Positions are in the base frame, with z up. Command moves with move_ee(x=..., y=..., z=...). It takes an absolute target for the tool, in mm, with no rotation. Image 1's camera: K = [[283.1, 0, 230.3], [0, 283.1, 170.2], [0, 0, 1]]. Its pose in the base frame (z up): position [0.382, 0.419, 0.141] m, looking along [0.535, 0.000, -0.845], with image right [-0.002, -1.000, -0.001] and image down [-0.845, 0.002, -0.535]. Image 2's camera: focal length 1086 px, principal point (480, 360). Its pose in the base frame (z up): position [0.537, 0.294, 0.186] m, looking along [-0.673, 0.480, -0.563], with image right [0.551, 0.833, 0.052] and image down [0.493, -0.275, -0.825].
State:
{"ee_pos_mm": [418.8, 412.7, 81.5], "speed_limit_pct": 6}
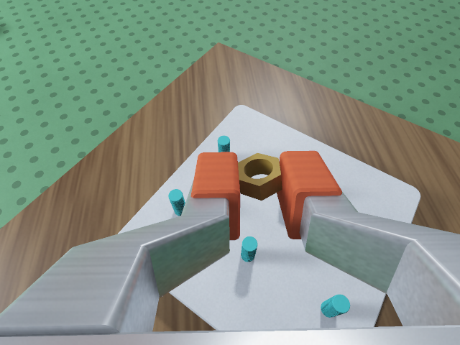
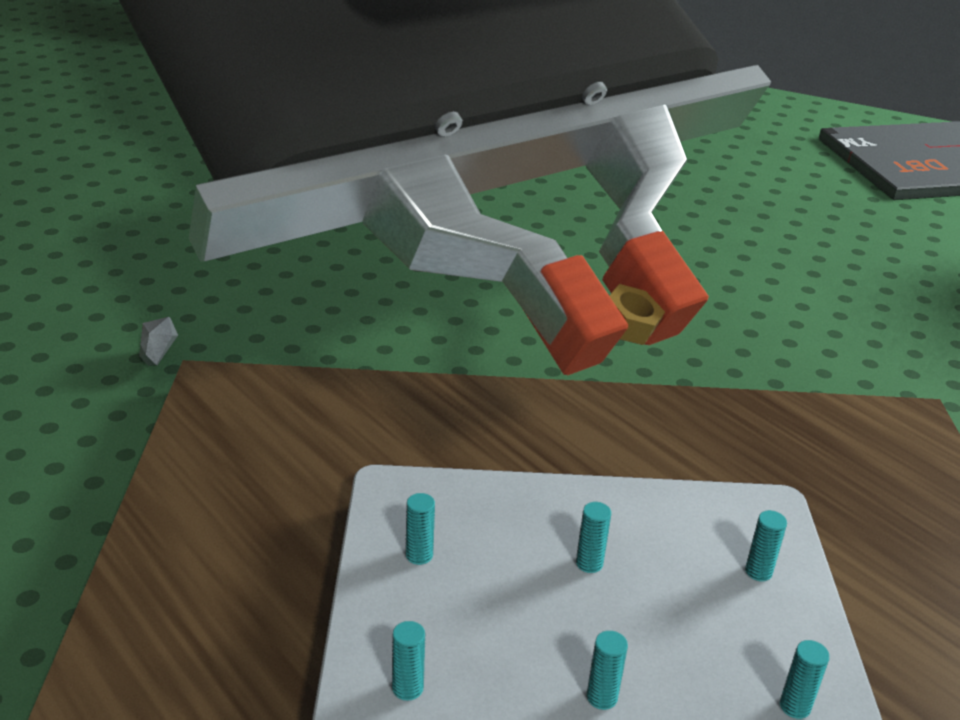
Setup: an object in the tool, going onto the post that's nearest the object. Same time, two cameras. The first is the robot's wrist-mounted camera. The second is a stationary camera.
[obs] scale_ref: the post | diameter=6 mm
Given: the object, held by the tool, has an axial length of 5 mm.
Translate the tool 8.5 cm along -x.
move_ee(x=333.8, y=412.7, z=81.5)
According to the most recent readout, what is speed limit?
6%
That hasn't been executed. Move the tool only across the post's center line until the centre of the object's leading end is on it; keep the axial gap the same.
move_ee(x=418.8, y=412.7, z=81.5)
